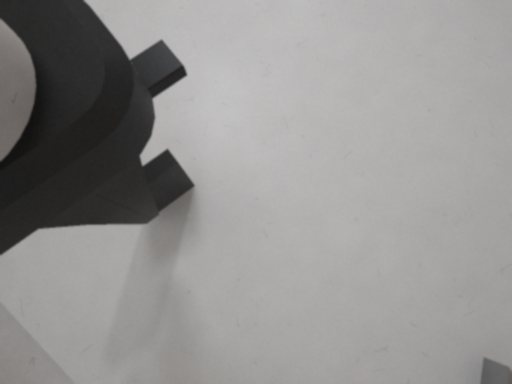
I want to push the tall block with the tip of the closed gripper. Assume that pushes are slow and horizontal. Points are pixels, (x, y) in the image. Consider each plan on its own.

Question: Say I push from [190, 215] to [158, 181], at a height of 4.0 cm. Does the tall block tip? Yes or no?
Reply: Yes

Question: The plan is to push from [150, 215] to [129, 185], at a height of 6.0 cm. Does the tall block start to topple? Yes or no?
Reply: Yes
